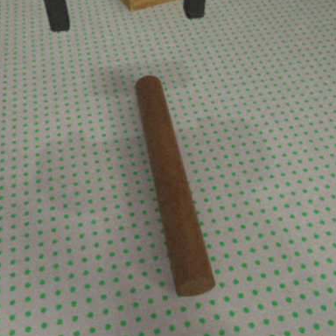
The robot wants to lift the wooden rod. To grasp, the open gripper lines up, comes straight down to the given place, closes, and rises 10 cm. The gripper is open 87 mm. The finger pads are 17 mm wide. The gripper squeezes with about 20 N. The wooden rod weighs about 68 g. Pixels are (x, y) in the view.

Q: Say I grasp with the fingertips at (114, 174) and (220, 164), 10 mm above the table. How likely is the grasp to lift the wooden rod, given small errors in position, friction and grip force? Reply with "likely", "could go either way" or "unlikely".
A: likely
